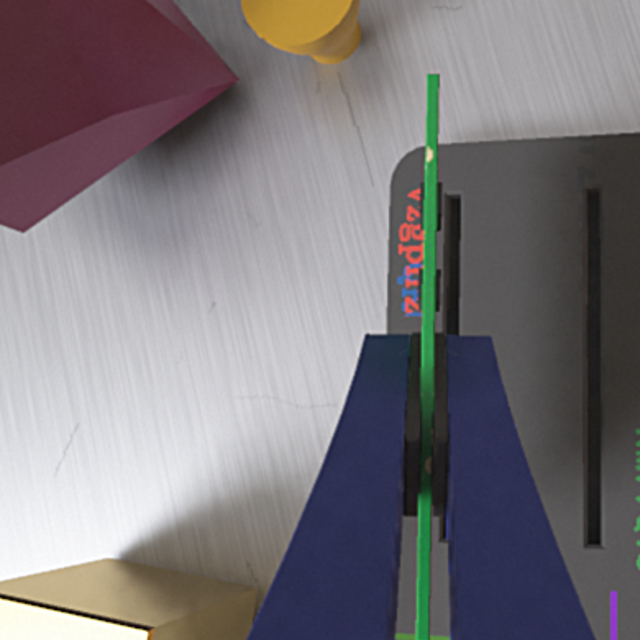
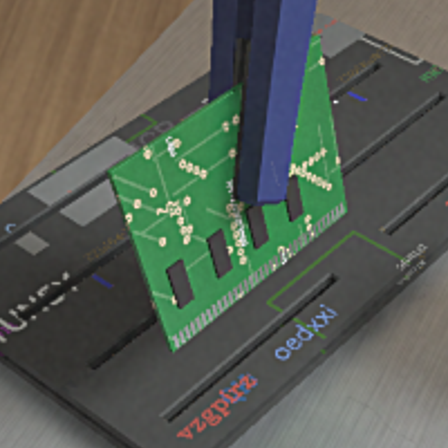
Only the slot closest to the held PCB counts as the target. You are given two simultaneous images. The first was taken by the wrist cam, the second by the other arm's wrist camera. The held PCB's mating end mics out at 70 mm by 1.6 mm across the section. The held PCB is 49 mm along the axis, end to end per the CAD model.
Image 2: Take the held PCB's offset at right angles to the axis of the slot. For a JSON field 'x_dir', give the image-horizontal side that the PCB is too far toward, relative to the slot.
right
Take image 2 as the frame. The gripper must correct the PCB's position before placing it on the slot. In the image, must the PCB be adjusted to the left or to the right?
To the left
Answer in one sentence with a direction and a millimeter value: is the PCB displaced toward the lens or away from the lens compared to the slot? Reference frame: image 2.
It is displaced 3.5 mm away from the lens.
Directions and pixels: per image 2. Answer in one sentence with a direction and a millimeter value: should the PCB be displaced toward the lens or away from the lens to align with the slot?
It should be displaced 3.5 mm toward the lens.
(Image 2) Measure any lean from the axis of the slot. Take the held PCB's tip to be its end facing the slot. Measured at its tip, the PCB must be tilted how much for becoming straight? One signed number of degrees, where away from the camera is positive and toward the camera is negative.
+9°
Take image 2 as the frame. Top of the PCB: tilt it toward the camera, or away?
Toward
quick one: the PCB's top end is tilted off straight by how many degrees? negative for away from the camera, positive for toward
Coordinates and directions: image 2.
-9°
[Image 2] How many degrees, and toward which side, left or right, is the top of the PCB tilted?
10 degrees, left
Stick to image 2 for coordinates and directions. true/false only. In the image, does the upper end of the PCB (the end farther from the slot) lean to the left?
true
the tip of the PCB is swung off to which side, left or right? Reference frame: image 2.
right
